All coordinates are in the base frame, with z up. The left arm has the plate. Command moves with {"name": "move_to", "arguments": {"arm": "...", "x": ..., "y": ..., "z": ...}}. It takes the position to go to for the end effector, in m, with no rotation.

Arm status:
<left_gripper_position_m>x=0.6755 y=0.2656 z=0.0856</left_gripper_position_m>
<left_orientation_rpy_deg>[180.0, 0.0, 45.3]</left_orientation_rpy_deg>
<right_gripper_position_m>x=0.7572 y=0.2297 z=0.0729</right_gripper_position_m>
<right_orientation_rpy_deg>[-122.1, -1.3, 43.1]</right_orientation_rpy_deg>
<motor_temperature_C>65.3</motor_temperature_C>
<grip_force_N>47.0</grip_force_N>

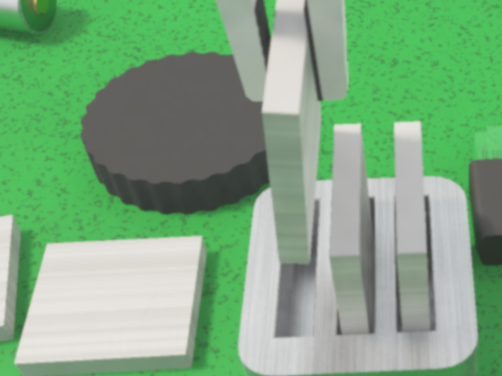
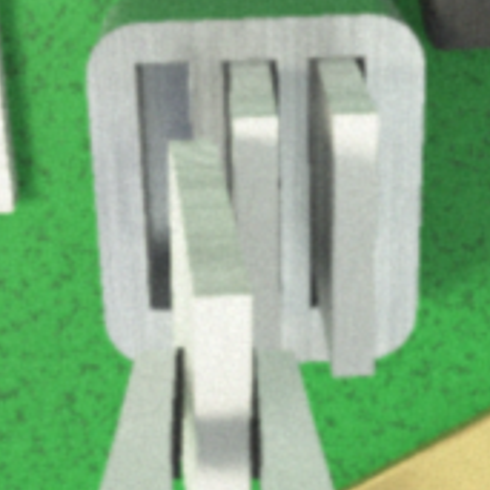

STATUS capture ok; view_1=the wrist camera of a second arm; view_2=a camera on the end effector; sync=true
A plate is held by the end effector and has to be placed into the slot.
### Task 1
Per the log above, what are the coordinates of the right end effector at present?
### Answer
x=0.7572 y=0.2297 z=0.0729

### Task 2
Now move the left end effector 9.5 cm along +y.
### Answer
{"name": "move_to", "arguments": {"arm": "left", "x": 0.6755, "y": 0.3606, "z": 0.0856}}
